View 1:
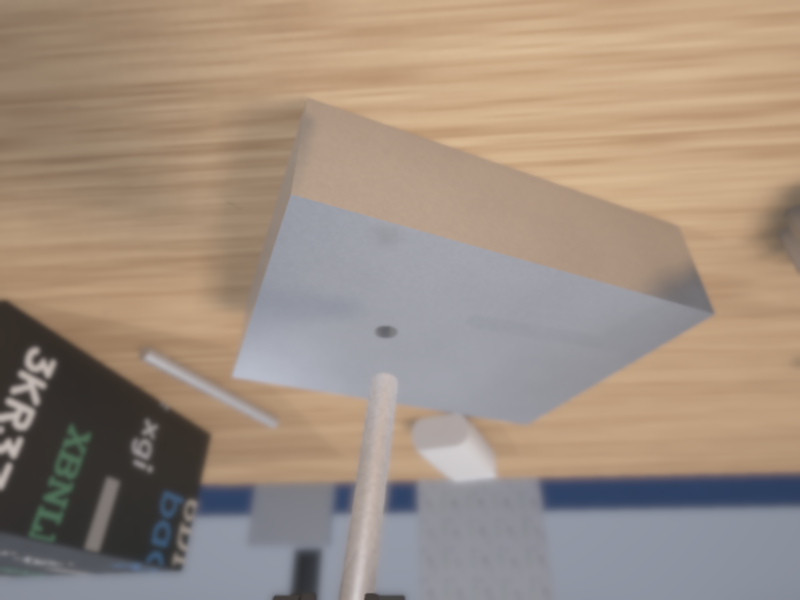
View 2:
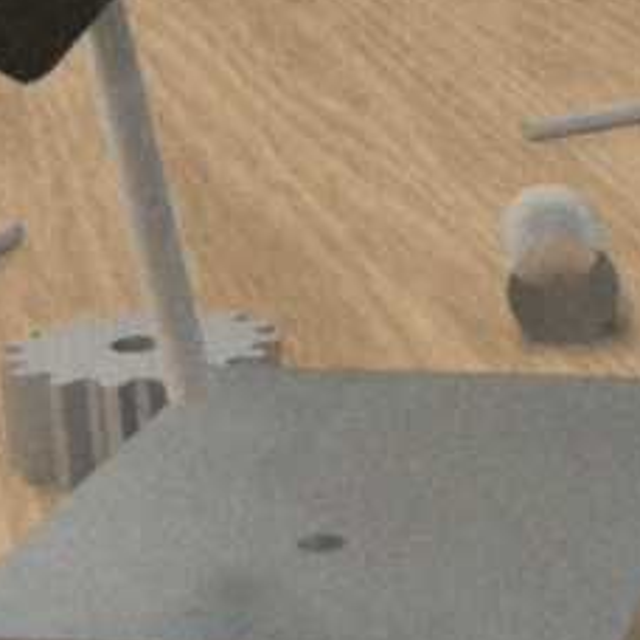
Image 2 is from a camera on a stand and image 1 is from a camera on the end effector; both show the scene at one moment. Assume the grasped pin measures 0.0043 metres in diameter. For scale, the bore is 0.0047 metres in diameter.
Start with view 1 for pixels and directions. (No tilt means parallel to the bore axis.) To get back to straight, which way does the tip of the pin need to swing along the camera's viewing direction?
Toward the camera
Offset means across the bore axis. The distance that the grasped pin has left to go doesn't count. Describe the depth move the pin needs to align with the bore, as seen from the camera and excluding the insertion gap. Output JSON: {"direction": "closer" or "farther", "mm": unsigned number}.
{"direction": "farther", "mm": 10.9}
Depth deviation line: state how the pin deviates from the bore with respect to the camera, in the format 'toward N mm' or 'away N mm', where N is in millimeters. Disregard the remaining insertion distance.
toward 10.9 mm
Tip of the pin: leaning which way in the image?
Right
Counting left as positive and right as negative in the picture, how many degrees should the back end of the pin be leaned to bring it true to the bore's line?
-5°
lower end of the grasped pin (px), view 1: (384, 380)
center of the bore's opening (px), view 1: (386, 332)
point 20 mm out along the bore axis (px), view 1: (384, 432)
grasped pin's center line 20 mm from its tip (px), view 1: (368, 506)
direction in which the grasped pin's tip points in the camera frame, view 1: [0.09, -0.73, 0.67]
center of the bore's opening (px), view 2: (322, 542)
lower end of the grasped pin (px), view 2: (191, 392)
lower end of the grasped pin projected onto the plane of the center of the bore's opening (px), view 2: (204, 553)
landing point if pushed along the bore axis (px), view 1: (386, 300)
